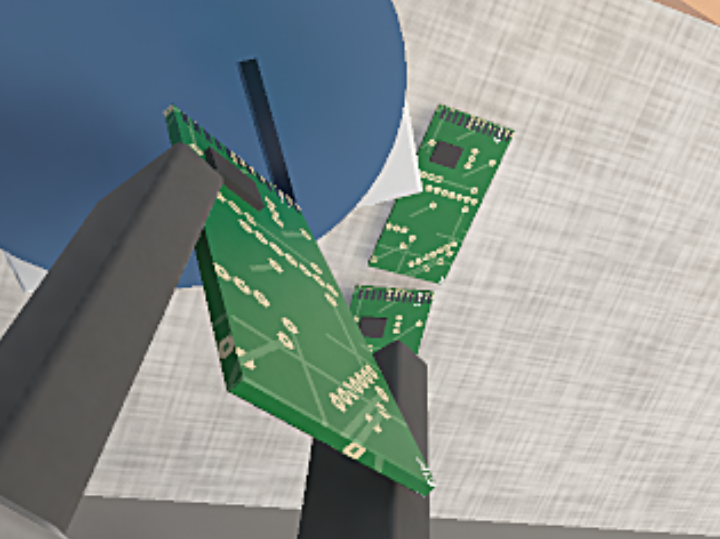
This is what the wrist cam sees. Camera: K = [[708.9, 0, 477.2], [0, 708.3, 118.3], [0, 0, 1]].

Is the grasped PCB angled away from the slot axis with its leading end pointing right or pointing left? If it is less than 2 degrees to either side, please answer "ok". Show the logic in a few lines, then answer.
Leading end at (235, 161)
50 mm back along its center line: (329, 404)
If it were straight, that would be at (231, 437)
The difference has a component of 99.4 px right
At about 12.02 px/mm, that's 99.4 / 12.02 = 8.3 mm
Its tail end leans asin(8.3 / 50) = 10° that way, so its leading end points left
=> Left
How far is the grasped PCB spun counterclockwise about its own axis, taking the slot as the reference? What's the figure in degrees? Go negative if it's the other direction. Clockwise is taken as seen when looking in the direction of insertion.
29
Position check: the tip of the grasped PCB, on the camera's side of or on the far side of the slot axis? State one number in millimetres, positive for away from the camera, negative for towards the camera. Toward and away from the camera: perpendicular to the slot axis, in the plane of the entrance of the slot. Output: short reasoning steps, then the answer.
Leading end at (235, 161), slot at (267, 136)
Gap along the axis ≈ 10.3 mm
Pushed straight in, it lands at (236, 130)
Its miss has a component of 6.6 px towards the camera
Scale that way ≈ 5.61 px/mm
Offset = 6.6 / 5.61 = 1.2 mm
=> -1.2
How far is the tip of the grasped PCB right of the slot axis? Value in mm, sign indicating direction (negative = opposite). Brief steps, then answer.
Leading end at (235, 161), slot at (267, 136)
Gap along the axis ≈ 10.3 mm
Pushed straight in, it lands at (236, 130)
Its miss has a component of 31.5 px left
Scale that way ≈ 6.56 px/mm
Offset = 31.5 / 6.56 = 4.8 mm
=> -4.8
